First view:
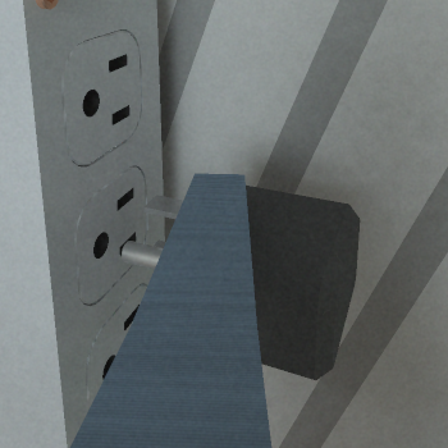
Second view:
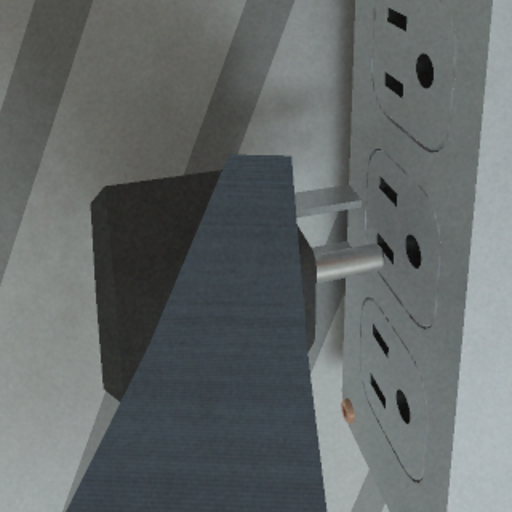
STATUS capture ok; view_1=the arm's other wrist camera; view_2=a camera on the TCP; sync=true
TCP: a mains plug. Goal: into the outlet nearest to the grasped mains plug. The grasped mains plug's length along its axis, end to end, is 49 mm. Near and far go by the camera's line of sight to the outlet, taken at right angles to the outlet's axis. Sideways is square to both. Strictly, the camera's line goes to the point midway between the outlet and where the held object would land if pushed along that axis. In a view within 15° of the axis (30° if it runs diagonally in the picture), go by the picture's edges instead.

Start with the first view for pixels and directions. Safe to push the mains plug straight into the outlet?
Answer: Yes. It's lined up and straight, so slide it straight in.
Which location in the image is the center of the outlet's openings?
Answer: (115, 232)
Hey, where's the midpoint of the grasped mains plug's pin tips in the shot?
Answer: (139, 237)
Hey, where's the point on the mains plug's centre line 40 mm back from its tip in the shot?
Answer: (302, 276)
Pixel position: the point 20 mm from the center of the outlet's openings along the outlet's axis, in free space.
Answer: (189, 249)
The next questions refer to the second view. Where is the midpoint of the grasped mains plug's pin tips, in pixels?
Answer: (366, 238)
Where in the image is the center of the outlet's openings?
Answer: (398, 233)
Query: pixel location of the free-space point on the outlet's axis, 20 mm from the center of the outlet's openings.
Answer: (299, 251)
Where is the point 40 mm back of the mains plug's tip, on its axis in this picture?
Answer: (152, 277)
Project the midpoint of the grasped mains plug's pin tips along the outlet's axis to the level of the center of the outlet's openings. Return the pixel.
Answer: (397, 233)
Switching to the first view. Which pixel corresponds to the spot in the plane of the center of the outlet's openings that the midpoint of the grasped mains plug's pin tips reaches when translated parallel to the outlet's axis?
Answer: (115, 231)
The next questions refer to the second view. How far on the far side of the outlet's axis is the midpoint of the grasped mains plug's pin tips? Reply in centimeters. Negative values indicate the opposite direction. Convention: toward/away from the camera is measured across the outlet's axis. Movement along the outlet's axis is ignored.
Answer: 0.02
